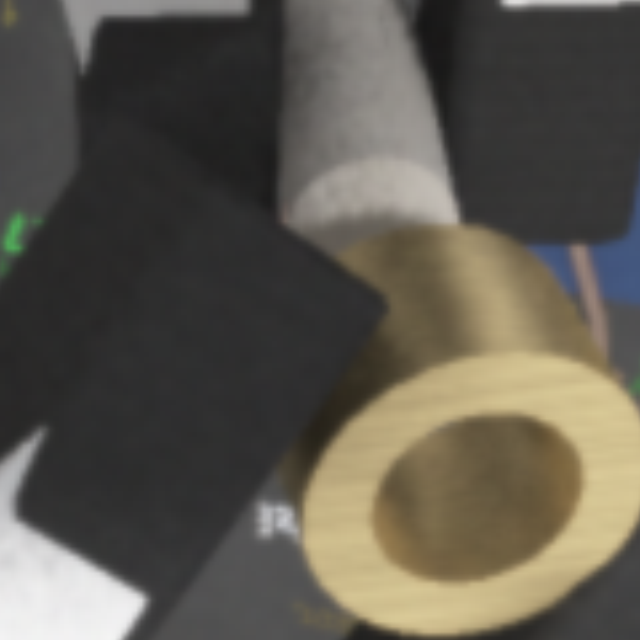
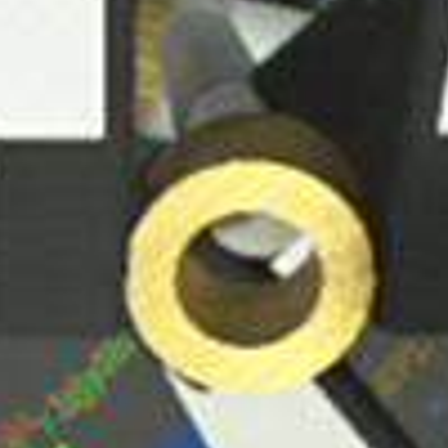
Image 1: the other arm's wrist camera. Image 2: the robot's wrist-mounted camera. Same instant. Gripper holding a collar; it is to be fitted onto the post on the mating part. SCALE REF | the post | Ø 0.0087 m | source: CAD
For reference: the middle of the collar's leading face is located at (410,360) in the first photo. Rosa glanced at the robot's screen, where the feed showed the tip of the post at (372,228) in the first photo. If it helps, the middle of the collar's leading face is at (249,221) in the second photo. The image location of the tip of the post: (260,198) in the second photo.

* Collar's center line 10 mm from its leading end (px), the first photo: (471,487)
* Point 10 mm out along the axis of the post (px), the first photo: (393,350)
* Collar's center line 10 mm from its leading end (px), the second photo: (248,275)
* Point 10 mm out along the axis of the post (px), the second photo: (271,226)
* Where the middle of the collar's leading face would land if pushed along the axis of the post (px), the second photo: (240,195)
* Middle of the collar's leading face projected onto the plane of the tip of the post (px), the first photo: (390,245)
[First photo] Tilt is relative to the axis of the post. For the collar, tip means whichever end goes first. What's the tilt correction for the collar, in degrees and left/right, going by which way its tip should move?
10° right
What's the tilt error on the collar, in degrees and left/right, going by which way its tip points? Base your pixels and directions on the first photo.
10° left
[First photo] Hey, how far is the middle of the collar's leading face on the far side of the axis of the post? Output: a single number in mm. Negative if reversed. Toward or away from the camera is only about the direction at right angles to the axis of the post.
1.3
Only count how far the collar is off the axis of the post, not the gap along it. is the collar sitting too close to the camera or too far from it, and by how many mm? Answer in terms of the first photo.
too far from the camera, 1.3 mm
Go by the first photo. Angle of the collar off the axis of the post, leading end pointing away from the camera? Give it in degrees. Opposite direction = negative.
2
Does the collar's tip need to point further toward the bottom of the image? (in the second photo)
Yes
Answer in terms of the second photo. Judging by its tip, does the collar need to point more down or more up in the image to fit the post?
down
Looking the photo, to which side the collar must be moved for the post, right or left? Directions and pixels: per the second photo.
Right
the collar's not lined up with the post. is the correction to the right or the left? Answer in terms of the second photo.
to the right
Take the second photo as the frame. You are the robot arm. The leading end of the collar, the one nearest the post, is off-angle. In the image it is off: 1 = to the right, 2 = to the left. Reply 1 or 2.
1
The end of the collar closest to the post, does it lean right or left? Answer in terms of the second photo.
It leans right.
